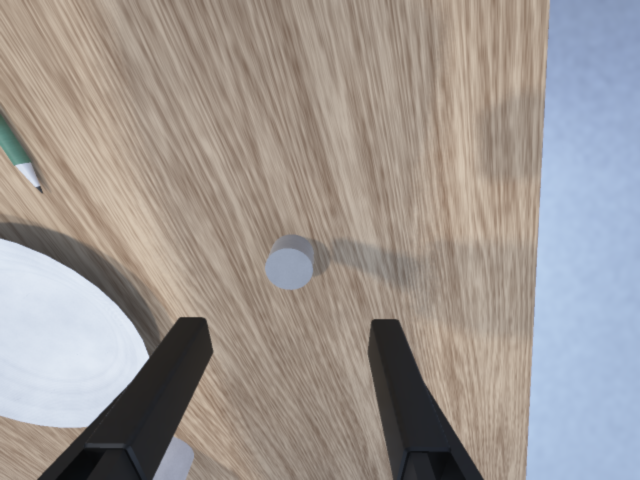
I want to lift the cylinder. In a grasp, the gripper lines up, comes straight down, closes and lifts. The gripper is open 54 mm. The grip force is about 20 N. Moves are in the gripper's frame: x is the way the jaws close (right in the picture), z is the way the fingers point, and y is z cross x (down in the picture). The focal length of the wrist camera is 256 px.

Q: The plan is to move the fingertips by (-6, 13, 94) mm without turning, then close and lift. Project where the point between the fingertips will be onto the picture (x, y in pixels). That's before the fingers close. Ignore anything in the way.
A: (297, 250)

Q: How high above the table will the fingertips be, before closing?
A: 5 mm

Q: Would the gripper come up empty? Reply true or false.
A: false
